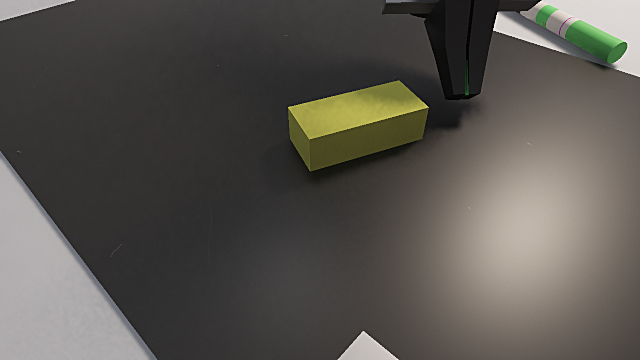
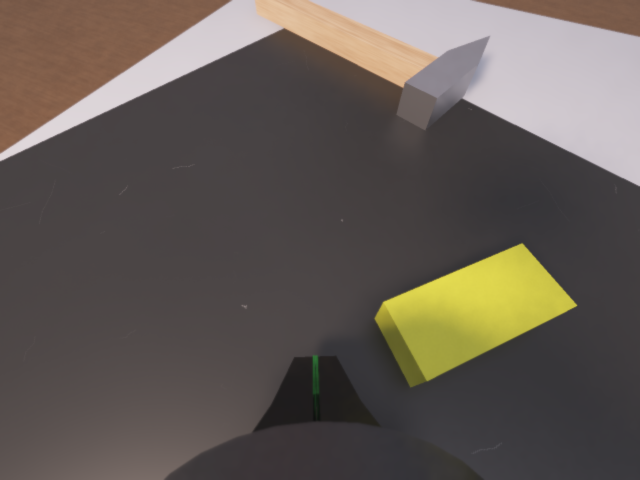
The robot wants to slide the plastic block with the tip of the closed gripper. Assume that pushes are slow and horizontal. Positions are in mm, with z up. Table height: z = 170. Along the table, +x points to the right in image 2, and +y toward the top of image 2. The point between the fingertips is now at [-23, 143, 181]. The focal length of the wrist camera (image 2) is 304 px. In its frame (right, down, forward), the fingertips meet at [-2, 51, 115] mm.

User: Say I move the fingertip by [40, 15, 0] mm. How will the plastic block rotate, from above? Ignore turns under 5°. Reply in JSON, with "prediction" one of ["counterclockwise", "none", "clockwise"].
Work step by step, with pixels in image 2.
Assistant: The push goes from [315, 373] to [414, 334].
In image 2, it goes mostly right.
The center of mass is at [468, 312].
The push's line passes through the center of mass.
Pushing right, through the center of mass, slides it with almost no turn.
Answer: {"prediction": "none"}

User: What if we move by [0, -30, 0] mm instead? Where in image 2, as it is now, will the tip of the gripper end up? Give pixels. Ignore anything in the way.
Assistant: [314, 473]

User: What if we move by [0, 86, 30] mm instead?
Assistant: [317, 152]

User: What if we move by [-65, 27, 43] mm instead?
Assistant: [99, 257]

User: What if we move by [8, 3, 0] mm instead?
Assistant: [335, 363]

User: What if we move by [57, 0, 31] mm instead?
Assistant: [509, 358]
